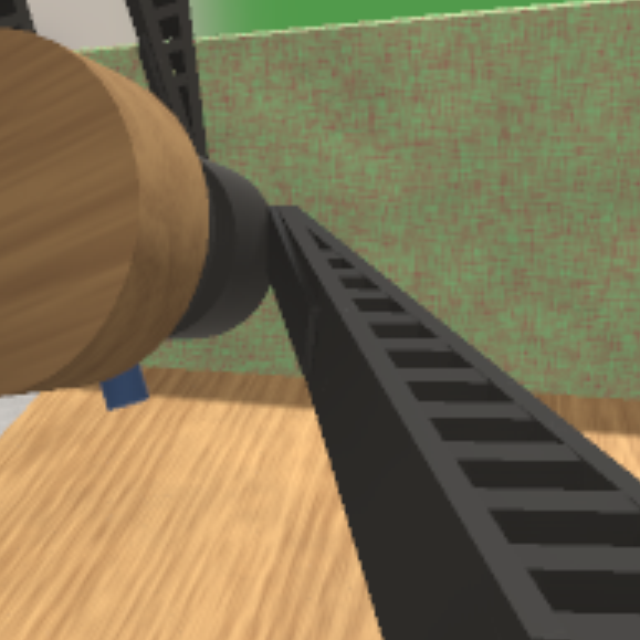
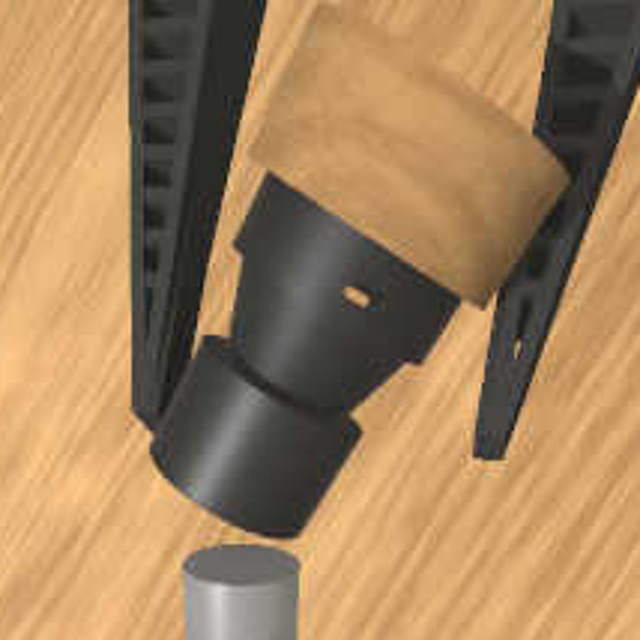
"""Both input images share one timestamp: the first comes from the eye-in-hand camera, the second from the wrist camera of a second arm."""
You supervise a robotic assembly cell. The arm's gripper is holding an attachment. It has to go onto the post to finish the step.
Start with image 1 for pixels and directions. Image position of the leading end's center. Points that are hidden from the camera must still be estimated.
(193, 250)
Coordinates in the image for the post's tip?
(147, 174)
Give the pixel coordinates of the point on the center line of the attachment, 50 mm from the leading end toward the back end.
(41, 223)
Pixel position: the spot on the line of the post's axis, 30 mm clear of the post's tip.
(157, 124)
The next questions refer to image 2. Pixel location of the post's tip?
(241, 563)
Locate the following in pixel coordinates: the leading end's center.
(226, 489)
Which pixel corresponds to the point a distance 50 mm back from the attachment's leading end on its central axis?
(384, 205)
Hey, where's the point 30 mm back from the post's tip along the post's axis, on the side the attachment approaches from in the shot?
(241, 371)
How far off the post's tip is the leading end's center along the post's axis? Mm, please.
7.5 mm
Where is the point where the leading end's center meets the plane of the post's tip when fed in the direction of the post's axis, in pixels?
(227, 530)
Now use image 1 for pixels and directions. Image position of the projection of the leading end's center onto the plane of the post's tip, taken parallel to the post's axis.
(188, 257)
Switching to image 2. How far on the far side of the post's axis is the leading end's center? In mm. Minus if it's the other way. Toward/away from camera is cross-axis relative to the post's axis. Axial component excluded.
17.1
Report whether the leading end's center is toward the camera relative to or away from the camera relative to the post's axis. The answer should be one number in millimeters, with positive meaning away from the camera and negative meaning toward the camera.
17.1
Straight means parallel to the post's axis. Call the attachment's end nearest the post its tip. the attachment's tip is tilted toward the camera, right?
no
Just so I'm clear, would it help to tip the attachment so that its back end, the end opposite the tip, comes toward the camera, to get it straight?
No
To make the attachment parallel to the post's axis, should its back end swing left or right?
Left
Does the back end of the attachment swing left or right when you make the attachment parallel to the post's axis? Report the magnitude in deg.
Left, 28.7°
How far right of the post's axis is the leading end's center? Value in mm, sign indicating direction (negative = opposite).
-2.4
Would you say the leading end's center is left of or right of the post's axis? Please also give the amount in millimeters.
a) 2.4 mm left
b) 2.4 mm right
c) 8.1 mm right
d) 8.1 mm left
a
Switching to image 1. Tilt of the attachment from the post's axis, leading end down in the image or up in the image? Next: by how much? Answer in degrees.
Up, 4.9°
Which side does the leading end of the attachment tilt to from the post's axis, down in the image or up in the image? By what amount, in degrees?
Up, 4.9°
